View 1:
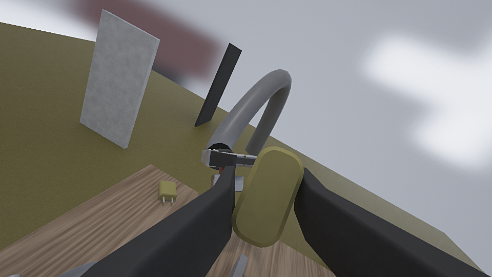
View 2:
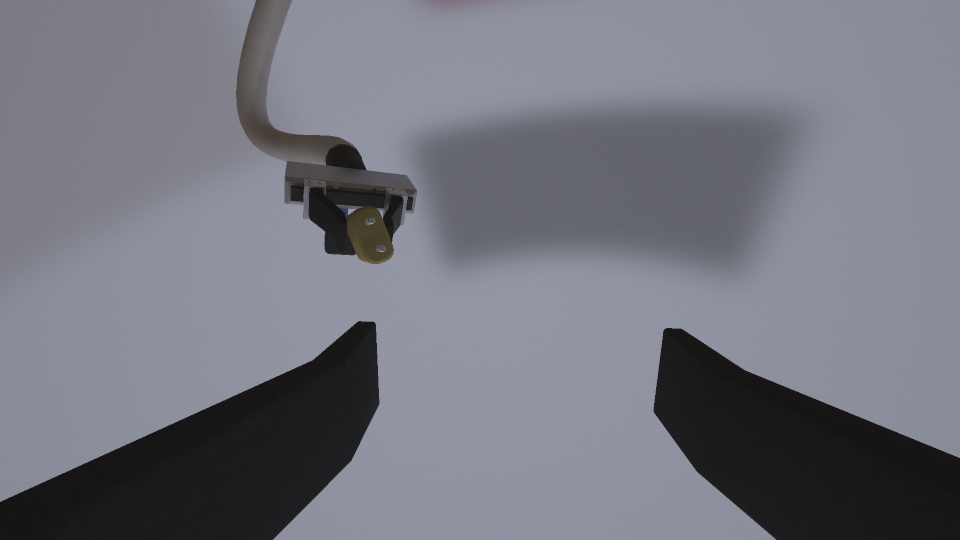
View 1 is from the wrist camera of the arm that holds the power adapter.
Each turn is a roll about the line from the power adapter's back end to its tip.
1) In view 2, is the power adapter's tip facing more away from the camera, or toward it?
Toward
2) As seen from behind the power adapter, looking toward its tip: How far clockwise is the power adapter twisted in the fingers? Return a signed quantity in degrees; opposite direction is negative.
23
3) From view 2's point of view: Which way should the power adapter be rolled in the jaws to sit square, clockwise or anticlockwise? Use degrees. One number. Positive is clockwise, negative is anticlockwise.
23
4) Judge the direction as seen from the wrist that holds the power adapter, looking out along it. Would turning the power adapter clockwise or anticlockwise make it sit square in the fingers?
Anticlockwise
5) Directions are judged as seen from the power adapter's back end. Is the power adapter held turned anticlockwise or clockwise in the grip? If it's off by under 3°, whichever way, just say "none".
Clockwise
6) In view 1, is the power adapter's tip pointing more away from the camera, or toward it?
Away
